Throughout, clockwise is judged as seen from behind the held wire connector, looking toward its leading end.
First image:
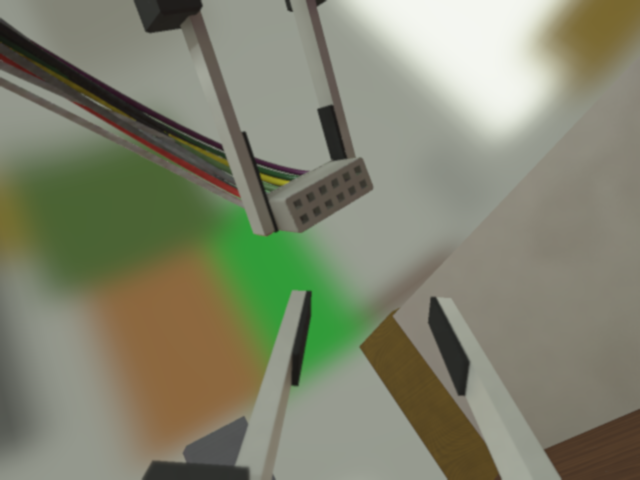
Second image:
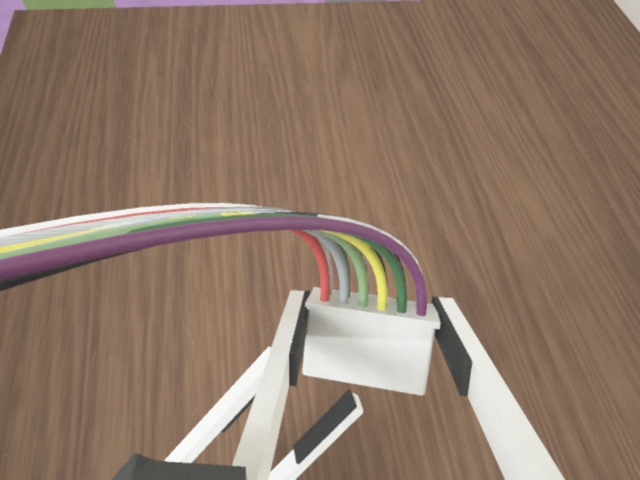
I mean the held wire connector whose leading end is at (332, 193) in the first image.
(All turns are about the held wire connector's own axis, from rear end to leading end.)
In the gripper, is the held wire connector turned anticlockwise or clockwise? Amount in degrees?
6 degrees clockwise
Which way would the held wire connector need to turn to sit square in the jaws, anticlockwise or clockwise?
anticlockwise
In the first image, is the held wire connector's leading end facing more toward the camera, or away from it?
toward
